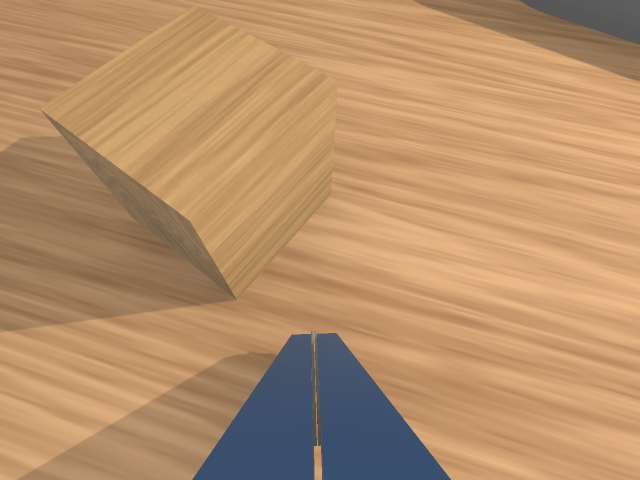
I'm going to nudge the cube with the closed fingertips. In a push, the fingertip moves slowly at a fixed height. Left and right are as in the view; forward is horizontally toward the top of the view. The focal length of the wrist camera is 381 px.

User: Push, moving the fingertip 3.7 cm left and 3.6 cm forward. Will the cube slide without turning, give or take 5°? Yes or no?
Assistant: No

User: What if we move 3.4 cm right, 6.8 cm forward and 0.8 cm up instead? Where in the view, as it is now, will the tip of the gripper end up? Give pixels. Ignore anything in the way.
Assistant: [416, 135]

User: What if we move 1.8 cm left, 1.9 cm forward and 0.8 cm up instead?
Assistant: [249, 270]

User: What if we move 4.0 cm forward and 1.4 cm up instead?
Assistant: [315, 193]
